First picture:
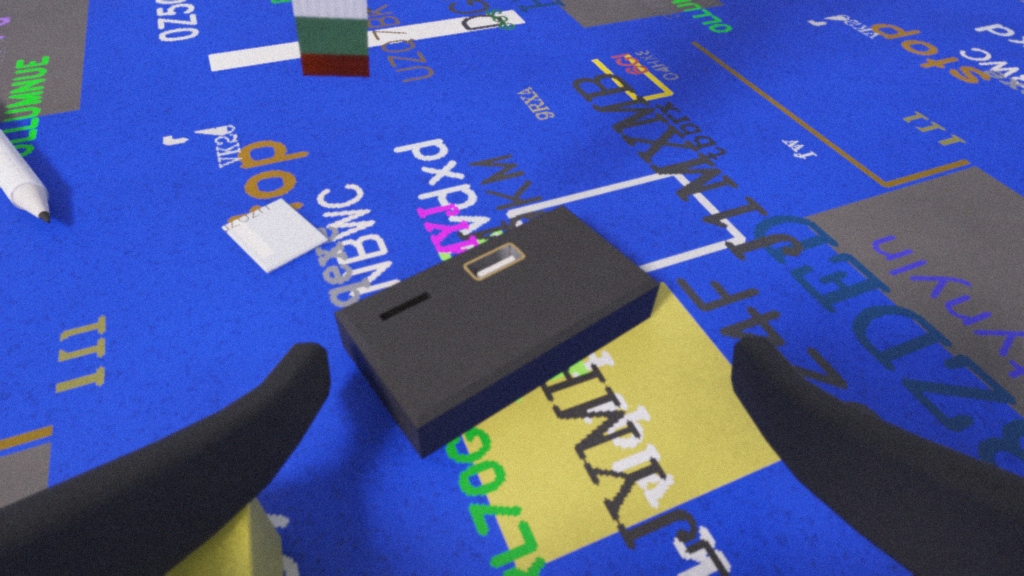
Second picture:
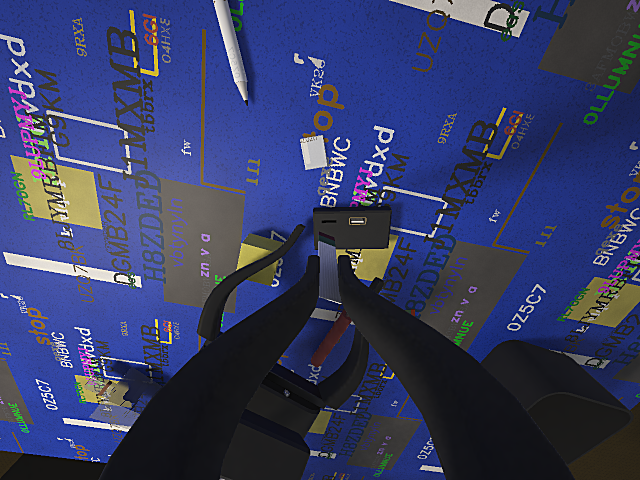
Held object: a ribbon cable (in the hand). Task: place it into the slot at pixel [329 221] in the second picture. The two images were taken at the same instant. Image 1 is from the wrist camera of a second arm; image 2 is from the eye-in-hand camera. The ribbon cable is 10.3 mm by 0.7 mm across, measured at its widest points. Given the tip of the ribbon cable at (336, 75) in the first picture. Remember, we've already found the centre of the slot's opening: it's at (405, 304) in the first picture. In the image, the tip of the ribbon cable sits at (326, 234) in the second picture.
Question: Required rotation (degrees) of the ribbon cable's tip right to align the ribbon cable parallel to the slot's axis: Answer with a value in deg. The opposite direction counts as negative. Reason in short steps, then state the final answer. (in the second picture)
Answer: Tip at (326, 234)
50 mm back along its center line: (330, 298)
If it were straight, that would be at (327, 283)
The difference has a component of 2.2 px right
At about 2.42 px/mm, that's 2.2 / 2.42 = 0.9 mm
Its back end leans asin(0.9 / 50) = 1° that way, so its tip points left
Answer: 1
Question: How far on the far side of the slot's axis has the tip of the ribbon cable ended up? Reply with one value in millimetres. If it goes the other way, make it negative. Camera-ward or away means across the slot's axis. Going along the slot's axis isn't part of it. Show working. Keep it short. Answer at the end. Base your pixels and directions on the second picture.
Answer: The second picture: tip at (326, 234), slot at (329, 221)
The first picture: tip at (336, 75), slot at (405, 304)
Let g be the gap along the axis, d the offset away from the second picture's camera, and s the offset to the right in the second picture
s ≈ -2.1 mm
In the second picture it looks 7.8 mm out along the axis: 0.34 g + 0.94 d + 0.02 s = 7.8
In the first picture it looks 37.8 mm out along the axis: 0.67 g - 0.67 d + 0.32 s = 37.8
Solving: g = 48.3 mm, d = -9.1 mm
Answer: -9.1
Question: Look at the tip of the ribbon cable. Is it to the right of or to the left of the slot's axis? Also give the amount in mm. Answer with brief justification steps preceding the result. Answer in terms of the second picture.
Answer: Tip at (326, 234), slot at (329, 221)
Gap along the axis ≈ 48.2 mm
Pushed straight in, it lands at (326, 210)
Its miss has a component of 2.6 px left
Scale that way ≈ 1.25 px/mm
Offset = 2.6 / 1.25 = 2.1 mm
Answer: Left, 2.1 mm
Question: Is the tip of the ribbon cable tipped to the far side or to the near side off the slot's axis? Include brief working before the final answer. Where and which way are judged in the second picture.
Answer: If it were straight, the ribbon cable would be seen about 23° from end-on
It's seen about 32° from end-on
Its back end leans 32 - 23 = 9° to the far side, so its tip points to the near side
Answer: Near side
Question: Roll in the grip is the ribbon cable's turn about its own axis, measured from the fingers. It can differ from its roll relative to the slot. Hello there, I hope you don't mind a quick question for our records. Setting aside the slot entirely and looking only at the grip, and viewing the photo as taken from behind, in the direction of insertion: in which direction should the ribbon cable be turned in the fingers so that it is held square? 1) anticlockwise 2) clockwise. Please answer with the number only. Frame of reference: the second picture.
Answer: 1
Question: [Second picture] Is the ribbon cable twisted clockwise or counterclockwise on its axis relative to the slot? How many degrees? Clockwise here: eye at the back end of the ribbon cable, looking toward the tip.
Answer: Clockwise, 27 degrees
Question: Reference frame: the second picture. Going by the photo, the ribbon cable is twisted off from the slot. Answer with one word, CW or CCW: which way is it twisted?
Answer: CW
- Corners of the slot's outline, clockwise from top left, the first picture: (378, 313), (427, 290), (432, 295), (383, 319)
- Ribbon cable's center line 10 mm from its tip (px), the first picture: (331, 16)
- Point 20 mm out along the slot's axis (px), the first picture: (395, 233)
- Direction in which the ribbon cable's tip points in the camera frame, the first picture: [-0.14, 0.59, 0.79]
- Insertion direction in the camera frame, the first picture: [-0.03, 0.69, 0.73]
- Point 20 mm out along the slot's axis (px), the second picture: (329, 231)
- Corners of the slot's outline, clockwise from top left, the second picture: (321, 220), (336, 220), (336, 222), (321, 222)
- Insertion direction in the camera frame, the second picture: [0.01, -0.39, 0.92]
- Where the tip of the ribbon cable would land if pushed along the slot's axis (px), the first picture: (375, 283)
